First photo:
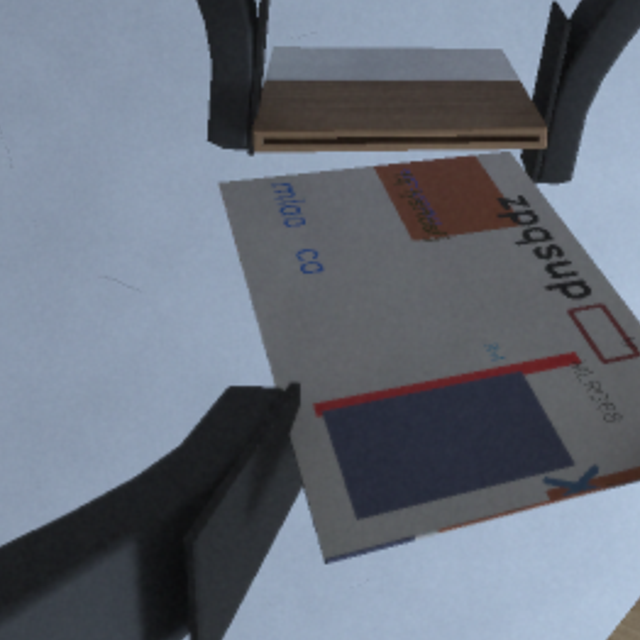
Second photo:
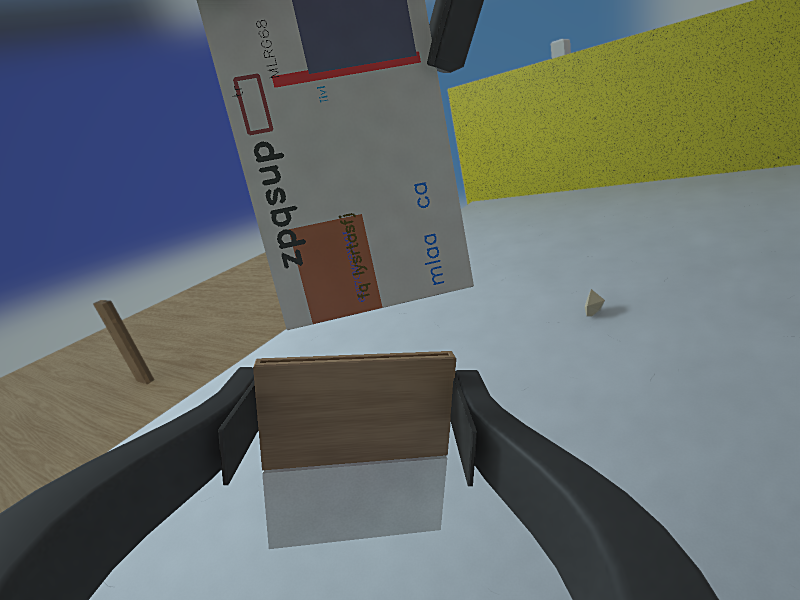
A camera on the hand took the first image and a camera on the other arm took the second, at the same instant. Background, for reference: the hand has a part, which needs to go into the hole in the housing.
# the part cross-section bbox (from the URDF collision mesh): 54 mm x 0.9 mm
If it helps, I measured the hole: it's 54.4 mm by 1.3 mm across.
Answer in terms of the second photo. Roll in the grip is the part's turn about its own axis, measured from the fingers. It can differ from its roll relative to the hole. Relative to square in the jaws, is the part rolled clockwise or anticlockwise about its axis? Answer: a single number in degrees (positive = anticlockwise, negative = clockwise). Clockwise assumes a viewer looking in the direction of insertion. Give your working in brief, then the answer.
Across its tip, its midline runs from [292, 329] to [469, 287]
Square in the fingers, that would run from [291, 330] to [466, 286]
So it's rolled about 4° clockwise
Answer: -4

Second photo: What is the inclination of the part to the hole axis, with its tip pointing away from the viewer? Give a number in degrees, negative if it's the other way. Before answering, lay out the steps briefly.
If it were straight, the part would be seen about 70° from end-on
It's seen about 77° from end-on
Its tail end leans 77 - 70 = 7° away from the viewer, so its tip points toward the viewer
Answer: -7

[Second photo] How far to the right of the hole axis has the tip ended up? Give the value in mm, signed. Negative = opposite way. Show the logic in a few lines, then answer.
Tip at [382, 307], hole at [358, 357]
Gap along the axis ≈ 15.3 mm
Pushed straight in, it lands at [381, 356]
Its miss has a component of 23.0 px to the right
Scale that way ≈ 3.43 px/mm
Offset = 23.0 / 3.43 = 6.7 mm
Answer: +6.7

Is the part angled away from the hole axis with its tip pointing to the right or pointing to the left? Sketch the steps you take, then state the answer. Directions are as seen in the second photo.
Tip at [382, 307]
50 mm back along its center line: [341, 122]
If it were straight, that would be at [387, 114]
The difference has a component of 46.5 px to the left
At about 4.02 px/mm, that's 46.5 / 4.02 = 11.6 mm
Its tail end leans asin(11.6 / 50) = 13° that way, so its tip points to the right
Answer: right

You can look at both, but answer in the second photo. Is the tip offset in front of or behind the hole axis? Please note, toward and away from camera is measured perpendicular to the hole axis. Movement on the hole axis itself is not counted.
behind

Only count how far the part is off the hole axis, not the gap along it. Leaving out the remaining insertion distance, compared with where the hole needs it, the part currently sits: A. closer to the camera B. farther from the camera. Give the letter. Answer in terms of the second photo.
B

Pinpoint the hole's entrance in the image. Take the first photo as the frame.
[404, 140]

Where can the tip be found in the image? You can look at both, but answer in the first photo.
[372, 167]

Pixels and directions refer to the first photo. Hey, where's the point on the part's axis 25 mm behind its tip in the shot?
[410, 238]

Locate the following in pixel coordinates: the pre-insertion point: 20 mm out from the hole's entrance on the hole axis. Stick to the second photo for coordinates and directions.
[358, 292]

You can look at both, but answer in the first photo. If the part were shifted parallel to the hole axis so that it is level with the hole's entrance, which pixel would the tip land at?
[370, 141]

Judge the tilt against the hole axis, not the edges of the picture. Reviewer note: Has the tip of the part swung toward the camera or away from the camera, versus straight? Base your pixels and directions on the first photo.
The tip has swung 10° toward the camera.
